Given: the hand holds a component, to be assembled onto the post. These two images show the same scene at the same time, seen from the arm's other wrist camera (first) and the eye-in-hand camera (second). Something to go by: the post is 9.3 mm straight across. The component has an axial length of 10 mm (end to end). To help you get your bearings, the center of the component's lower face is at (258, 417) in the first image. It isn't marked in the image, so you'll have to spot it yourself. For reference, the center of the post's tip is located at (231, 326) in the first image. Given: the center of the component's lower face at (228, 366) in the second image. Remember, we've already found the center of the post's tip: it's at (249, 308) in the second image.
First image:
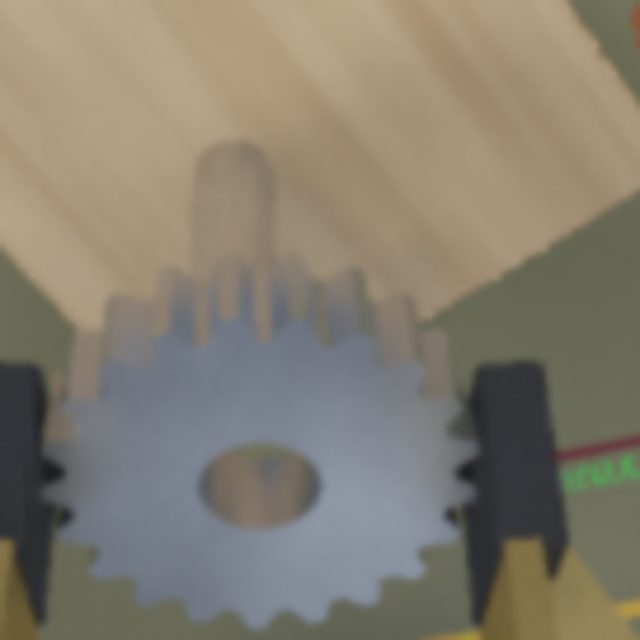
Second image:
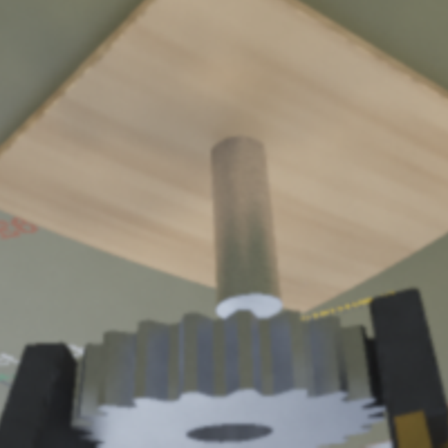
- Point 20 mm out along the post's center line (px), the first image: (228, 462)
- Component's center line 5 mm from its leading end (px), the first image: (259, 452)
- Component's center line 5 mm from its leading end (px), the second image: (229, 399)
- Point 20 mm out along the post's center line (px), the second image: (256, 438)
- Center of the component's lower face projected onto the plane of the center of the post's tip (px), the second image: (225, 302)
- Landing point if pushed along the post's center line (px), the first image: (257, 352)
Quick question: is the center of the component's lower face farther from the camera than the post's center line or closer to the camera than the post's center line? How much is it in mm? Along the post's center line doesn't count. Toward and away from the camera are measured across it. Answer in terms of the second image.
Closer, 3 mm
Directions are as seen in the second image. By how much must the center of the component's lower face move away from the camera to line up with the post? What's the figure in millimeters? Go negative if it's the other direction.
3
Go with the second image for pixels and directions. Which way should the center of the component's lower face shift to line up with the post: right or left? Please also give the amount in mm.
Right, 3 mm
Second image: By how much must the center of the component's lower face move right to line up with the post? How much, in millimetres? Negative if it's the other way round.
3
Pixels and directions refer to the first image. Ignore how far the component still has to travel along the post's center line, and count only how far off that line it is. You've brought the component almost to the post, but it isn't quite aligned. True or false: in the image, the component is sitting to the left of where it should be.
False
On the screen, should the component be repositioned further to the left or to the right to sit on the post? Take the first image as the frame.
It should be repositioned further to the left.
